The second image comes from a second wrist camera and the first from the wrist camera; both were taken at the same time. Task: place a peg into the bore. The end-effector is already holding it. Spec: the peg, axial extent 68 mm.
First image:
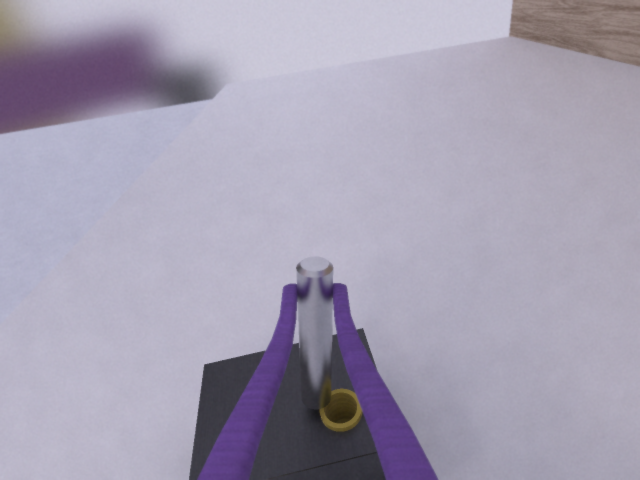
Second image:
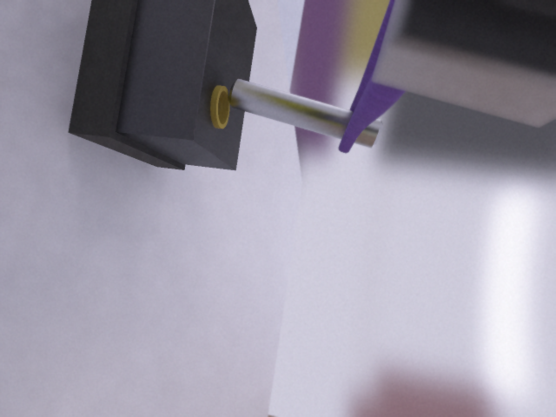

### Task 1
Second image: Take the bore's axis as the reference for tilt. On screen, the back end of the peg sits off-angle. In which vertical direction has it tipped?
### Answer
Down
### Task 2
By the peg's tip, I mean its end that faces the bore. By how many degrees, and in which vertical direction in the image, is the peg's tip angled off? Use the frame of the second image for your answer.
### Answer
10° up
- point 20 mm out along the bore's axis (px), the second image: (268, 112)
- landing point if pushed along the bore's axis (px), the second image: (230, 92)
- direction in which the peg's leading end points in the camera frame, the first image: [0.00, 0.89, 0.46]
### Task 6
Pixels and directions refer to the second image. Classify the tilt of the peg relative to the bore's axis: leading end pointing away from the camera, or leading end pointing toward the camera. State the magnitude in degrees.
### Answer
1 deg toward
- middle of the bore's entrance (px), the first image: (340, 407)
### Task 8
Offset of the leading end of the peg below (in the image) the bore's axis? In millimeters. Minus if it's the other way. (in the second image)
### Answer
-6.8
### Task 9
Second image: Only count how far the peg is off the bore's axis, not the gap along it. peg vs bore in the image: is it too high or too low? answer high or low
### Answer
high
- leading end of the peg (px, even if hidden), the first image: (316, 398)
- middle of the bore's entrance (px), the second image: (223, 107)
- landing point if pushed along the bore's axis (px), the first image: (316, 400)
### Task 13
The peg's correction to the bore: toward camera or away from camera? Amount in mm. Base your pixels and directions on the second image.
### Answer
Toward camera, 8.7 mm.
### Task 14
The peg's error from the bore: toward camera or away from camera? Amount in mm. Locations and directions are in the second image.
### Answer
Away from camera, 8.7 mm.
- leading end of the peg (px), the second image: (232, 92)
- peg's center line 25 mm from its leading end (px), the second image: (285, 107)
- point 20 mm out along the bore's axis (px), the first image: (334, 377)
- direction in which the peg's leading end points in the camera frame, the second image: [-0.95, -0.29, 0.06]
